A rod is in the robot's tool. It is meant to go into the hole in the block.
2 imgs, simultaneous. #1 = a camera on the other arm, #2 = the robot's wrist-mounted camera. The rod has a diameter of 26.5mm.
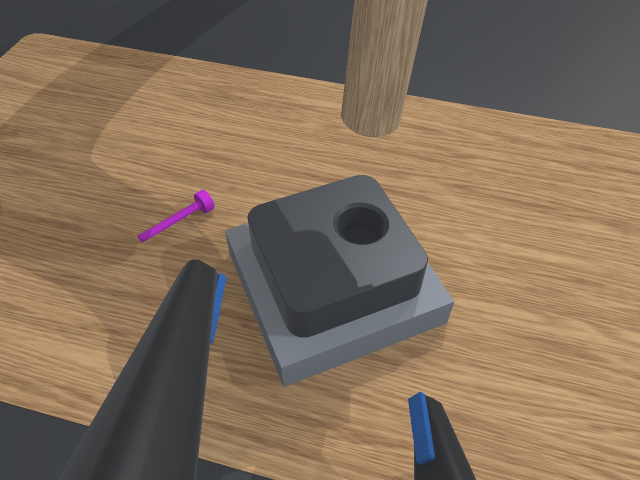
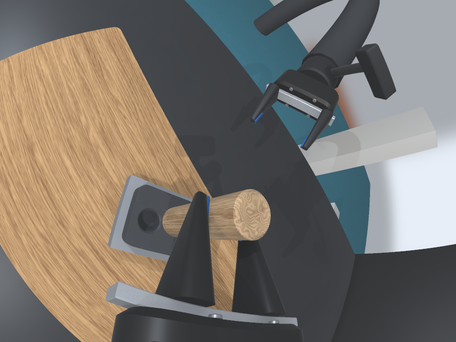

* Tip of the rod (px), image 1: x=370, y=120
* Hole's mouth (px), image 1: x=361, y=223
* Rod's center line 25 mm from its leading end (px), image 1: x=378, y=72
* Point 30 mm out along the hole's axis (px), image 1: x=364, y=183
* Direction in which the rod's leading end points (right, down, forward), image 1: [-0.07, 0.62, 0.78]
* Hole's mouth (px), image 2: x=149, y=220
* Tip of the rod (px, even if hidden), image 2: x=175, y=222
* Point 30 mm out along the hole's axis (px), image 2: x=158, y=221
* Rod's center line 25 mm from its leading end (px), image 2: x=188, y=221
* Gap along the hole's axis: 70 mm
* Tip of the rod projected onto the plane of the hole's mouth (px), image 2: x=149, y=220
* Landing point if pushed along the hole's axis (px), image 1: x=361, y=223
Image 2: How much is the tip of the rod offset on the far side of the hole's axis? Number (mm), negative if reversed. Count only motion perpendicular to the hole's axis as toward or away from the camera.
0
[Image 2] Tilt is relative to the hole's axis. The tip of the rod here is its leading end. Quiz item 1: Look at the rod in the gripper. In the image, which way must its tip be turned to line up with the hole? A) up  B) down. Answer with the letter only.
A
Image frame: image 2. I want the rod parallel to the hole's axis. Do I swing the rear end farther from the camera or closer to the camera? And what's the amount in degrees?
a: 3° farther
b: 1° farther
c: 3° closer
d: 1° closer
a
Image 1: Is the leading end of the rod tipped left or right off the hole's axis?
Left
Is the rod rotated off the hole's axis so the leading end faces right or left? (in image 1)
Left
